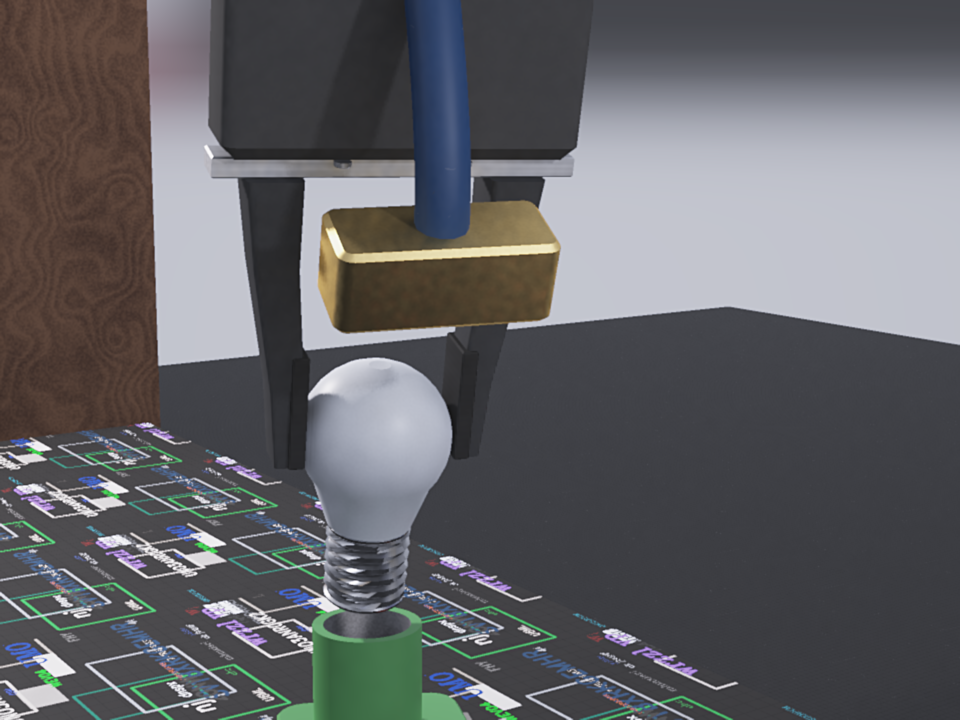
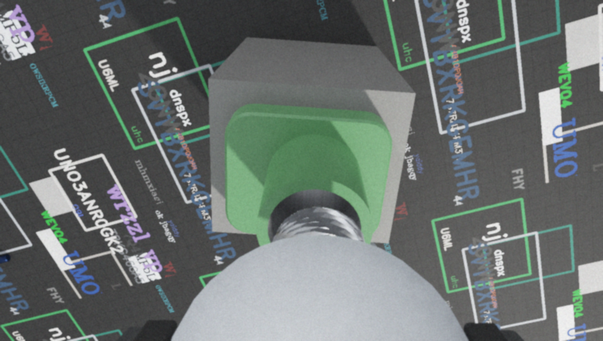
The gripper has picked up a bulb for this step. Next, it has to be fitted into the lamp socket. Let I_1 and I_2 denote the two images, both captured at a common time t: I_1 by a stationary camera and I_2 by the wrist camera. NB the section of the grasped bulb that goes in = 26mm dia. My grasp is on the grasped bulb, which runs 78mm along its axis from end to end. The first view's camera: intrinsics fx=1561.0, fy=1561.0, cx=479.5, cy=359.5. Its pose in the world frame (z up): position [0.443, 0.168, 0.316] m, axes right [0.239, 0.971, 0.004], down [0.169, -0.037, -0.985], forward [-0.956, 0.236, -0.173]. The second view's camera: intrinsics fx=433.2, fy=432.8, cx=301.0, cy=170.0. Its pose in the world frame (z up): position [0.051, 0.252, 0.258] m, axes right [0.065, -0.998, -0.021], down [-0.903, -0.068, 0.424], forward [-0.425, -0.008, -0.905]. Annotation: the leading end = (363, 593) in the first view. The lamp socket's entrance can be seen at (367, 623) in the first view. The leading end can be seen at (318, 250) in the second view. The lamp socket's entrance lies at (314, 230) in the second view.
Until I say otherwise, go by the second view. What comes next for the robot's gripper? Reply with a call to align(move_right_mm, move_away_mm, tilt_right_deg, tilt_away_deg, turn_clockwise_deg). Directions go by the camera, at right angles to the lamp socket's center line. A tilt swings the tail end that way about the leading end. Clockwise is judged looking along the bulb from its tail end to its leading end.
align(-1.0, 0.2, 1, 13, 0)
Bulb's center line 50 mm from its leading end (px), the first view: (373, 449)
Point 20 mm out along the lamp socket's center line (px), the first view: (366, 561)
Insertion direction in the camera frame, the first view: [0.00, 0.98, 0.17]
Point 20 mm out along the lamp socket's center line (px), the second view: (314, 274)
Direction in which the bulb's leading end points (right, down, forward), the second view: [0.04, -0.20, 0.98]
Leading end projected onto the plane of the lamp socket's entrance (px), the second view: (317, 230)
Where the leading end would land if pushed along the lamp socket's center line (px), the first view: (364, 623)
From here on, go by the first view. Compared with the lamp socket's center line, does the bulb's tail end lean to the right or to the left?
Right
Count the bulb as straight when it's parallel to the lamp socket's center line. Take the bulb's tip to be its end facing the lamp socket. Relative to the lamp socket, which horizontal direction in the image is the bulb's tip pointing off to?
Left
